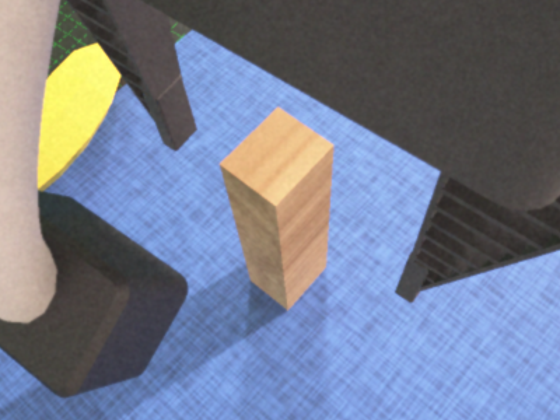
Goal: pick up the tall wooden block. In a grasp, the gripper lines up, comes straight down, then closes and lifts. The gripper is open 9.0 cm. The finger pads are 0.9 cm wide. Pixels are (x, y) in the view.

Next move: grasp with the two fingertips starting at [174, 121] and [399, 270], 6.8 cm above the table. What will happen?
It's held firmly, and lifts cleanly.
